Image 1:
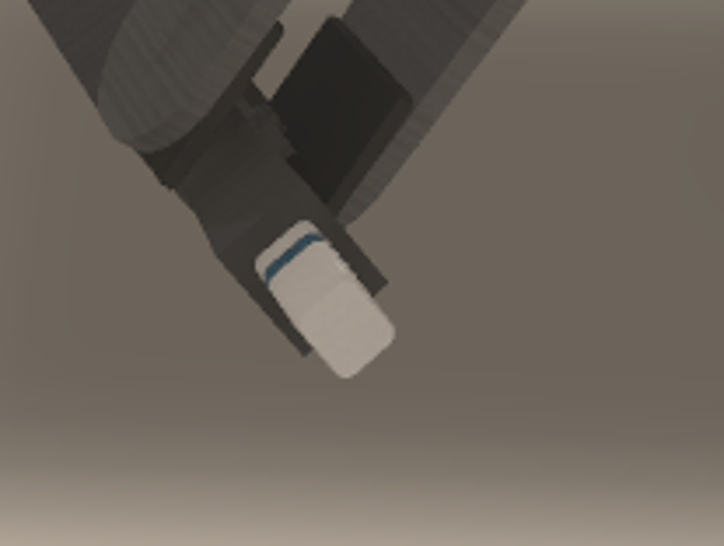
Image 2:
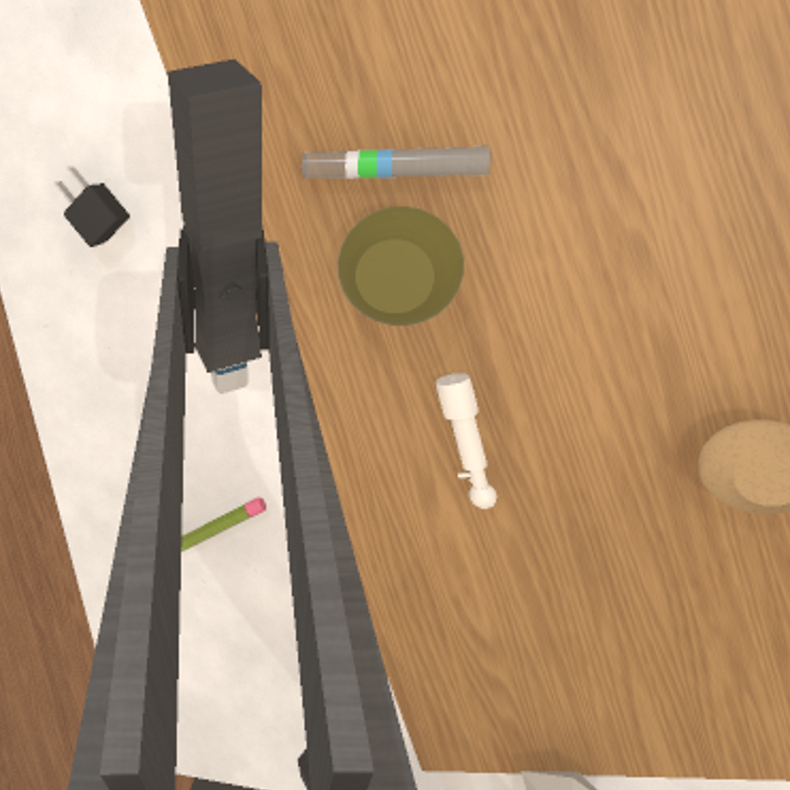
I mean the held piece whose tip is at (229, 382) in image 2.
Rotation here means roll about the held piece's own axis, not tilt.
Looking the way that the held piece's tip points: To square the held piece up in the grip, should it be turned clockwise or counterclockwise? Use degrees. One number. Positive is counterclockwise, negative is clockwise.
-19

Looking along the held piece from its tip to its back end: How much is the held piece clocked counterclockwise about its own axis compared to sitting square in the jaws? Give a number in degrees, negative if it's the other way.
-19

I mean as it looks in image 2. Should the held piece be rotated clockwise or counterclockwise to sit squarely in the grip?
clockwise

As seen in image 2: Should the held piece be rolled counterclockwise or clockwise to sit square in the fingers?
clockwise
